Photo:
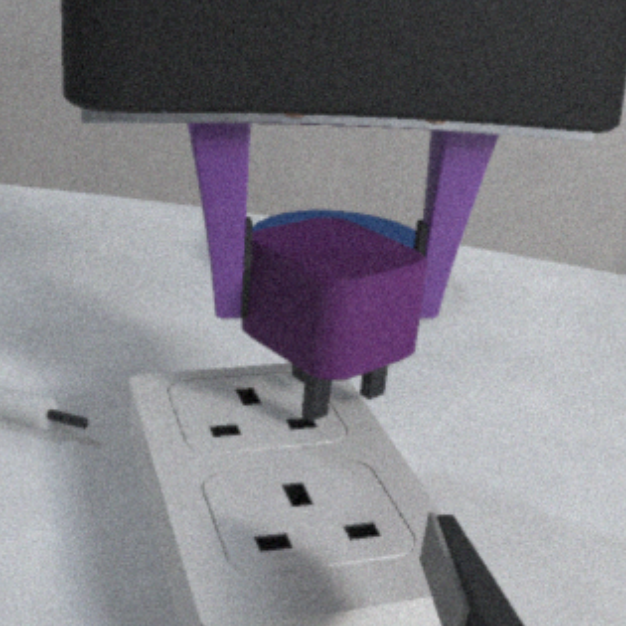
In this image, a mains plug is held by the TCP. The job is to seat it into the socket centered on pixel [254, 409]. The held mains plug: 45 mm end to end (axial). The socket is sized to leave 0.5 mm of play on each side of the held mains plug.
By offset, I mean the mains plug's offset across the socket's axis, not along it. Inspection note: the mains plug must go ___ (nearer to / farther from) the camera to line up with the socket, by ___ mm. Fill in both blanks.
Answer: Nearer to, 6 mm
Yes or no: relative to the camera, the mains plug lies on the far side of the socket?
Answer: Yes
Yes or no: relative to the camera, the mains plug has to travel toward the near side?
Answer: Yes
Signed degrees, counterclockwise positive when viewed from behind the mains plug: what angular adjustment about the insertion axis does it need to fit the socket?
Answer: -22
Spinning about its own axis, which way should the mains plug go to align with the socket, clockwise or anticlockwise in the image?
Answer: It should go clockwise.
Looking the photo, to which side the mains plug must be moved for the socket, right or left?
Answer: Left
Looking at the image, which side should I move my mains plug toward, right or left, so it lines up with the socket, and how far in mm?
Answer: Left, 19 mm
